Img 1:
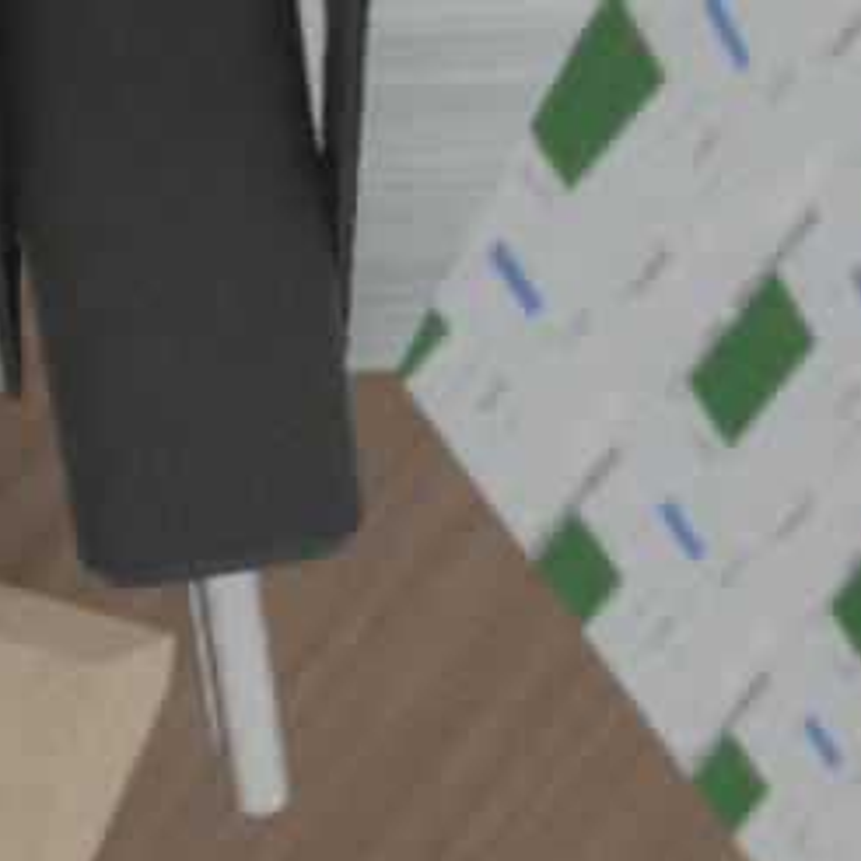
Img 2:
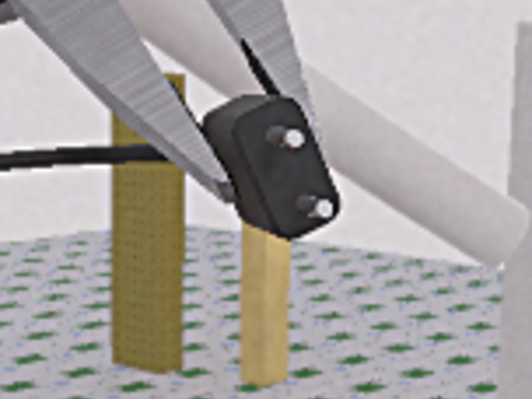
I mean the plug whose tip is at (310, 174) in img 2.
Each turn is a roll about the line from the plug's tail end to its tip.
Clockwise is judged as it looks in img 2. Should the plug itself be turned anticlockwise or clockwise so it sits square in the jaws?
Anticlockwise

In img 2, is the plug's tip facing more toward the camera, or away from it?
Toward

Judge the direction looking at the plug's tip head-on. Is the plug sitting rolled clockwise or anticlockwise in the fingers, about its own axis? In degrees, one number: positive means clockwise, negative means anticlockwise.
5

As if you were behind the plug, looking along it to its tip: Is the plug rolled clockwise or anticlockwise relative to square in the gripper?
Anticlockwise
